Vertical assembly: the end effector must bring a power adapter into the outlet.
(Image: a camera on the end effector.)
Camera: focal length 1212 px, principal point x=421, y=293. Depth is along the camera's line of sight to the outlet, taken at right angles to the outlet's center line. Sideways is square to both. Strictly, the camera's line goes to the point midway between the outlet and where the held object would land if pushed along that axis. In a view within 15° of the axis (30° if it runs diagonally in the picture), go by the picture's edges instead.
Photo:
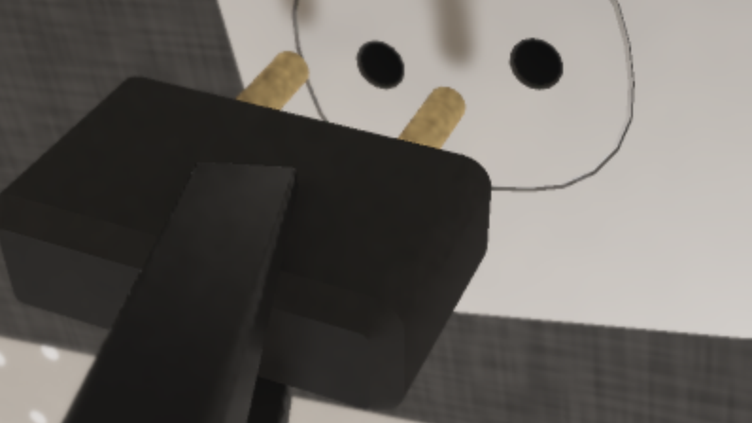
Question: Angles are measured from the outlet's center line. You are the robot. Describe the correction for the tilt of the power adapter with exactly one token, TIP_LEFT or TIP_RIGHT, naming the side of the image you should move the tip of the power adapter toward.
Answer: TIP_RIGHT
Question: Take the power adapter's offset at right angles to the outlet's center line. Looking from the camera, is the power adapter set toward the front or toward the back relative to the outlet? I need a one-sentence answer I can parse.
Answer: It is set toward the back.
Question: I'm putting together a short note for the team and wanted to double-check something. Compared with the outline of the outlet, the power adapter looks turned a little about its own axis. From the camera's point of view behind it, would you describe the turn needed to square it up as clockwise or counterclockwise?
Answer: Counterclockwise
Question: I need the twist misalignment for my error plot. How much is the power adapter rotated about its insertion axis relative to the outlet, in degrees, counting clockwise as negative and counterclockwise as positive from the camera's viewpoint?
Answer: -14°
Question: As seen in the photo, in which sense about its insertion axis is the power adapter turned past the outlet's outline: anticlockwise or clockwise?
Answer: clockwise
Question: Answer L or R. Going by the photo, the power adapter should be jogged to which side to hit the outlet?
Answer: R
